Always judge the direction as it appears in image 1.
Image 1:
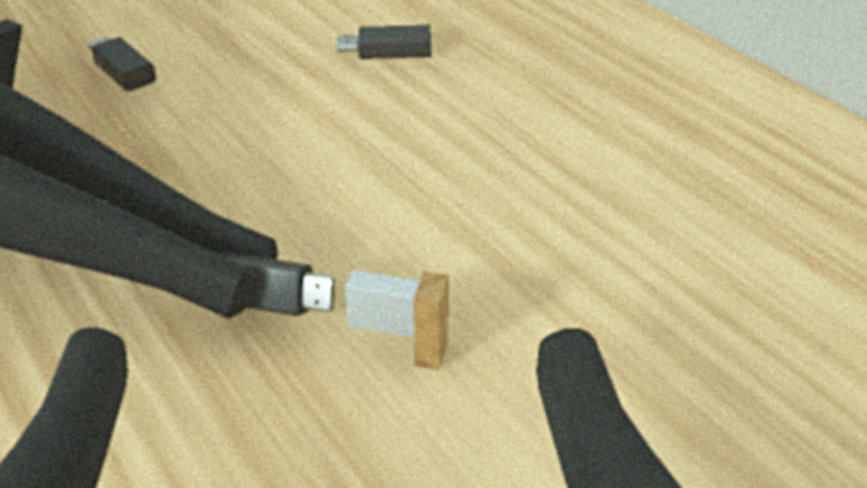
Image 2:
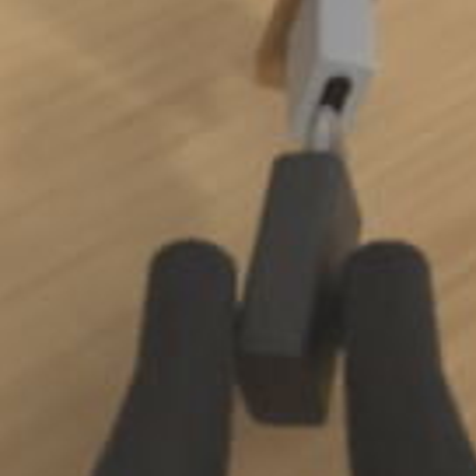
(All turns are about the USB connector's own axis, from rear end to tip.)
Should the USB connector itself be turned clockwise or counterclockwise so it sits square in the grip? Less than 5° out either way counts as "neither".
counterclockwise
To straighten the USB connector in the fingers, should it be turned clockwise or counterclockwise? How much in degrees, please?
counterclockwise, 13°
